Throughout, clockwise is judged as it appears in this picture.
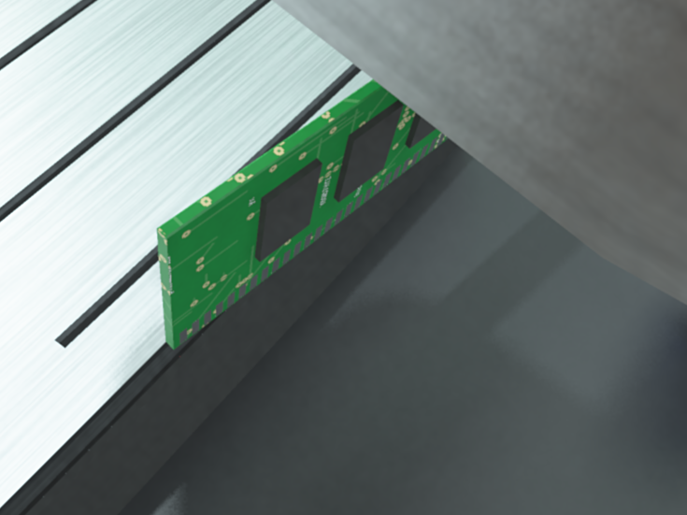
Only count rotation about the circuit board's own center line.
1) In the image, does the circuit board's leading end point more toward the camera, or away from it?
Away
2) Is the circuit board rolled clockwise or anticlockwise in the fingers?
Clockwise
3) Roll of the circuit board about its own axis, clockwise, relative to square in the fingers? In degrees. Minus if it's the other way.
5.9
